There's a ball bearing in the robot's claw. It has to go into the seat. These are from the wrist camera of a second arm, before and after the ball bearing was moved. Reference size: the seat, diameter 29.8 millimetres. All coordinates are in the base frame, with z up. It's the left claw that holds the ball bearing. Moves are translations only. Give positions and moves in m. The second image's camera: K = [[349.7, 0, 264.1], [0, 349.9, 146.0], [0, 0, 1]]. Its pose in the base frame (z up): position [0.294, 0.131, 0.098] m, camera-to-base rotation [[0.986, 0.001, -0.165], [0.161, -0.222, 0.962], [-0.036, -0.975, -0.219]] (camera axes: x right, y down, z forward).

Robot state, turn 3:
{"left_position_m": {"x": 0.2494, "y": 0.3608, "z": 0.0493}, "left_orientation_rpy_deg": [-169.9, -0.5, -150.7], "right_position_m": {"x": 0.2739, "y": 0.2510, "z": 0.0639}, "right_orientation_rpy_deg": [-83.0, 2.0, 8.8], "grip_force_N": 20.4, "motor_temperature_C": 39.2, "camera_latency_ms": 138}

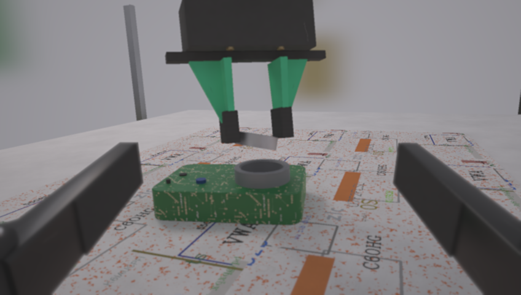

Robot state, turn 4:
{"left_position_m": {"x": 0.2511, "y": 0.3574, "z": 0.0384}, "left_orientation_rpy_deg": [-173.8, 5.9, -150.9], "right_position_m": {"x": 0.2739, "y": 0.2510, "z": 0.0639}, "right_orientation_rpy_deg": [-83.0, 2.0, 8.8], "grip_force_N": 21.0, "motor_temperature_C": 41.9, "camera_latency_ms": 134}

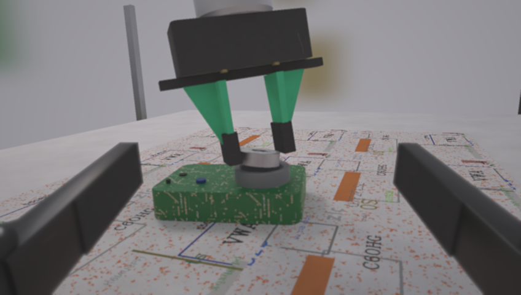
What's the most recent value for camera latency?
134 ms
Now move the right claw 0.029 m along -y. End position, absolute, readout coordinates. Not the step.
{"x": 0.2739, "y": 0.2220, "z": 0.0639}
